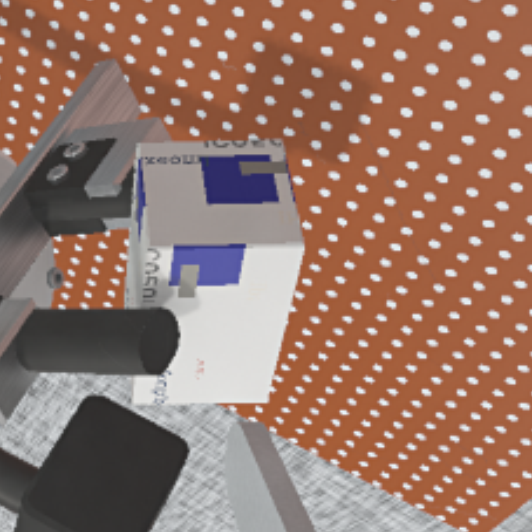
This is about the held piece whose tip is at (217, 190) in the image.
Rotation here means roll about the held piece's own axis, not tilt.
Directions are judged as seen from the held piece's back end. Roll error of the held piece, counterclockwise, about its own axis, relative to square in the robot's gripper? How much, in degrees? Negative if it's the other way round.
-29
